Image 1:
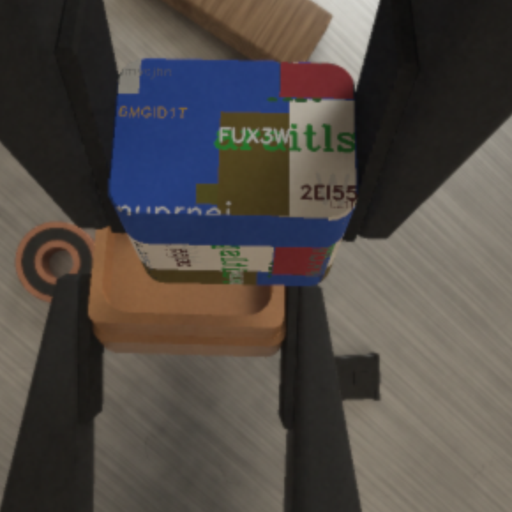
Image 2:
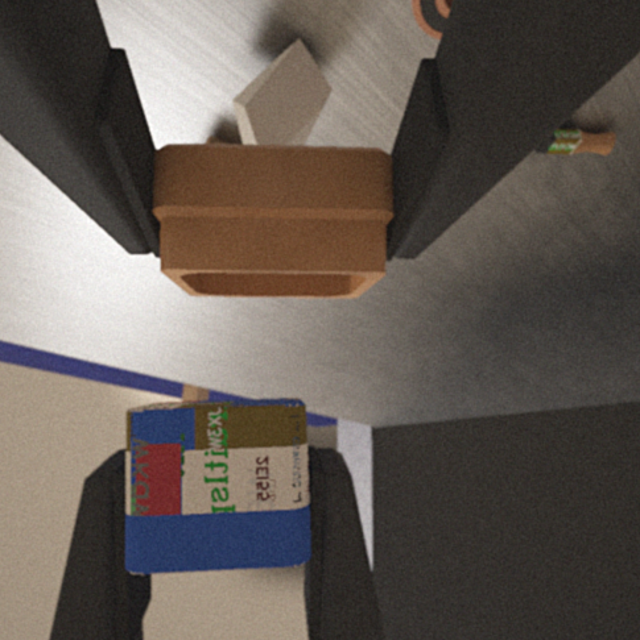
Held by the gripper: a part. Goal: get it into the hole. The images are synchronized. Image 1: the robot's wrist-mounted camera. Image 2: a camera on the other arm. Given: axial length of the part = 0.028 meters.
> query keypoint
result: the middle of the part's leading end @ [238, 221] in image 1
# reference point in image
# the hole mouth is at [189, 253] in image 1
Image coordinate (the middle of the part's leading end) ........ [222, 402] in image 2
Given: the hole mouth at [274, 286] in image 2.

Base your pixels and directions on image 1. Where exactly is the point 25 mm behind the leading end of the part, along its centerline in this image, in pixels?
[235, 148]
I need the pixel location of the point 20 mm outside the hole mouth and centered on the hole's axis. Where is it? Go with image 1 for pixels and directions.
[183, 213]
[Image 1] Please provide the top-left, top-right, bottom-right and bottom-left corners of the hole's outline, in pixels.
[110, 193], [273, 199], [272, 316], [99, 311]
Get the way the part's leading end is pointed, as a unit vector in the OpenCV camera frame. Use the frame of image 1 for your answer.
[-0.01, 0.24, 0.97]
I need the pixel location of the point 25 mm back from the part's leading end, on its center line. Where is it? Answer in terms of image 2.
[224, 527]
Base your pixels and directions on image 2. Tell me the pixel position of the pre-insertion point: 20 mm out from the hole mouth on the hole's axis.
[273, 376]
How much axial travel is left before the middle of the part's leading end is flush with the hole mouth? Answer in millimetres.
25.4 mm
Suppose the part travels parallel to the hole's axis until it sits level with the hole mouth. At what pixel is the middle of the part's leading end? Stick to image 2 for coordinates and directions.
[224, 282]
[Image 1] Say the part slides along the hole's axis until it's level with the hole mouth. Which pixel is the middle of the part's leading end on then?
[236, 271]
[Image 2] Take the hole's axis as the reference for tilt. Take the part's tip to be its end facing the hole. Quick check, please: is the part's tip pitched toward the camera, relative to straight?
No
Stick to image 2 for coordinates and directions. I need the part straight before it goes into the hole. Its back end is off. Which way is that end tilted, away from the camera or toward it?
Toward the camera.
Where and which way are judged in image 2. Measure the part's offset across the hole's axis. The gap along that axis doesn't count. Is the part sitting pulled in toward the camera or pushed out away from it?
Pulled in toward the camera, 3.4 mm.
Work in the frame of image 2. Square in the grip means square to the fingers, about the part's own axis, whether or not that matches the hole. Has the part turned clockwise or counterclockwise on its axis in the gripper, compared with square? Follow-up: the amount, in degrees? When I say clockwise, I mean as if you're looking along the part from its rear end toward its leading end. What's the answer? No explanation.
0°
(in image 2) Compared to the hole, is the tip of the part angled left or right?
Left.
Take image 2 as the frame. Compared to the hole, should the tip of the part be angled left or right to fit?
Right.
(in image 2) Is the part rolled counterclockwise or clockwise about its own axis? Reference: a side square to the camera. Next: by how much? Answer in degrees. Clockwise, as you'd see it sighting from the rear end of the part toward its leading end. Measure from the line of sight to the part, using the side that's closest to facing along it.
Counterclockwise, 7°
